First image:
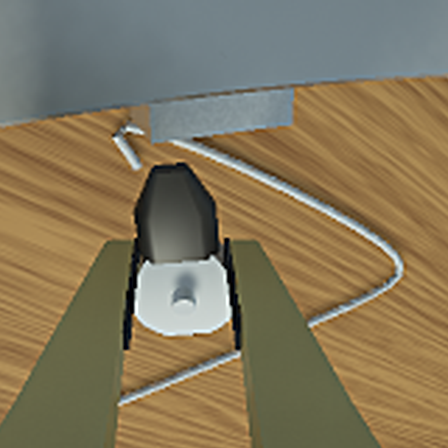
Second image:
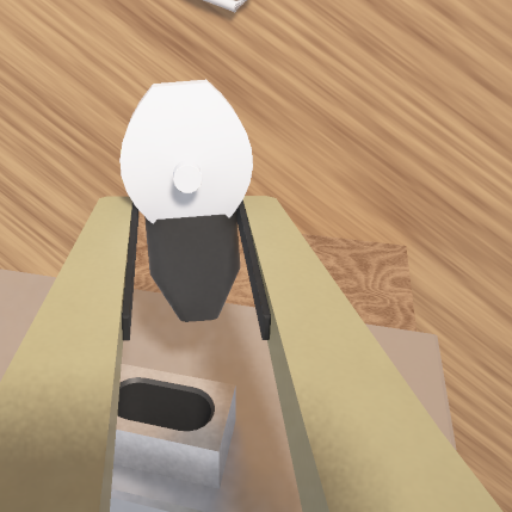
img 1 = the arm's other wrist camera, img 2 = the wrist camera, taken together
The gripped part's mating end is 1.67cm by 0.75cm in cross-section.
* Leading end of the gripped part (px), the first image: (169, 168)
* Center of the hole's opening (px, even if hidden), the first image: (209, 120)
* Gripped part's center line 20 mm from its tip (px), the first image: (179, 249)
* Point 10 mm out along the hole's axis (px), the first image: (210, 173)
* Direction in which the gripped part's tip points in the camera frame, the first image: [-0.09, -0.76, -0.65]
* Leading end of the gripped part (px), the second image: (198, 316)
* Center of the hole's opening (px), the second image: (161, 402)
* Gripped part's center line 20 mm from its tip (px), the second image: (190, 212)
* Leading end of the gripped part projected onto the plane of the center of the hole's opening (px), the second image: (200, 369)
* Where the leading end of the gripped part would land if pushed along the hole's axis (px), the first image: (166, 108)

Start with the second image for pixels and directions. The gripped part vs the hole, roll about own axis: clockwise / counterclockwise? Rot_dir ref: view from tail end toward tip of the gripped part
Counterclockwise

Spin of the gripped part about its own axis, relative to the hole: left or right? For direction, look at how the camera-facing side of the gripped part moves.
Right

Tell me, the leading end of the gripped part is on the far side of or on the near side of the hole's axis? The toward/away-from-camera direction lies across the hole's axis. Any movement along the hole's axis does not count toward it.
Far side

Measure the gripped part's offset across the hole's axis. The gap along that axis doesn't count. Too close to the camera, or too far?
Too far.

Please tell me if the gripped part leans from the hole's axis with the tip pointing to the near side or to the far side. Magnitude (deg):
10 degrees to the near side

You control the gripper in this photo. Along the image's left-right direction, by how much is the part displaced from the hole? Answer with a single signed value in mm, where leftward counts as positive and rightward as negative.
-7.4 mm

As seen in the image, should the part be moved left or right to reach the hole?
Left

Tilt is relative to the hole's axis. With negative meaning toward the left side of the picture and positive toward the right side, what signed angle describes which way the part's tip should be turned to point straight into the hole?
-3°

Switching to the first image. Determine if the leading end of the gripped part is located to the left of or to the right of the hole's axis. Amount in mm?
7.4 mm left

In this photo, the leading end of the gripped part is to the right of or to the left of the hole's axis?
Left
